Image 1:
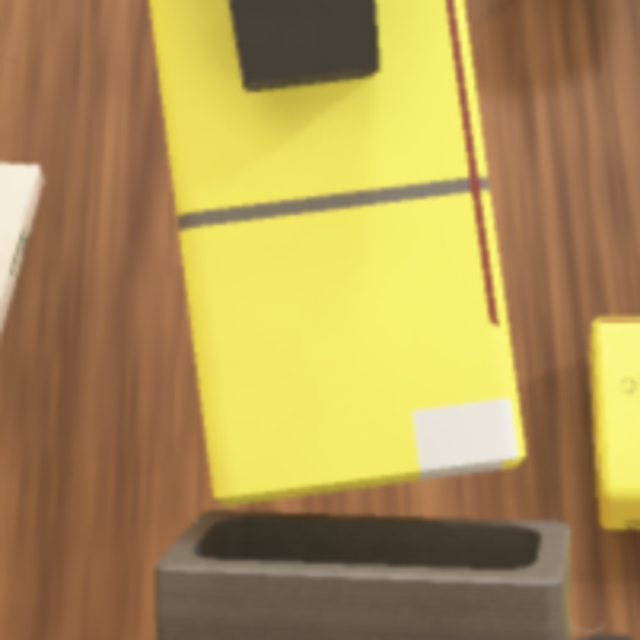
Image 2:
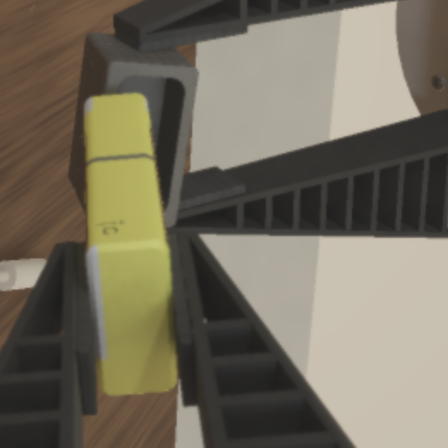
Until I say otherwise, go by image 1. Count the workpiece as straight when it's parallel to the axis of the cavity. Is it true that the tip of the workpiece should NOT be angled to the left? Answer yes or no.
no

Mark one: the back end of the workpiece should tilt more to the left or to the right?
right

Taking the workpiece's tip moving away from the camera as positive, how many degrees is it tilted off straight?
-11°

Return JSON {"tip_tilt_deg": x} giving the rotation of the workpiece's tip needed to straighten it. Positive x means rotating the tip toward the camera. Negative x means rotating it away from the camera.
{"tip_tilt_deg": -11}

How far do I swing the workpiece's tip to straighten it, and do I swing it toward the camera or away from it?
11°, away from the camera

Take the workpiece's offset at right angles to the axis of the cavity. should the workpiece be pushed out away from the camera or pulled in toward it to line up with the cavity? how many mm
pulled in toward the camera, 6.2 mm
